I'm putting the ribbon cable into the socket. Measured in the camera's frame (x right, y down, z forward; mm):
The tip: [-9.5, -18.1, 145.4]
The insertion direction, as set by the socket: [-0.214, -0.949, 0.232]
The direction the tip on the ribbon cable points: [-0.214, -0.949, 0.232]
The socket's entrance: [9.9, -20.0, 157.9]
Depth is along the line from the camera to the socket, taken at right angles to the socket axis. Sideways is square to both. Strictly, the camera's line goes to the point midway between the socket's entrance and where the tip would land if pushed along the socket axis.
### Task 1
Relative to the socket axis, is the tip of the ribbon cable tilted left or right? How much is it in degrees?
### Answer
0 deg
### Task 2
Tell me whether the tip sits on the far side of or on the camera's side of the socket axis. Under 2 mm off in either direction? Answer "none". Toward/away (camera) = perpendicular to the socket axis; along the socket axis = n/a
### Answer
camera's side
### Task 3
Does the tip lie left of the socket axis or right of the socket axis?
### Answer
left
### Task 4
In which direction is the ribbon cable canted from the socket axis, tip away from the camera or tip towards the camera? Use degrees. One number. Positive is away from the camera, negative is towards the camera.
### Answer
0
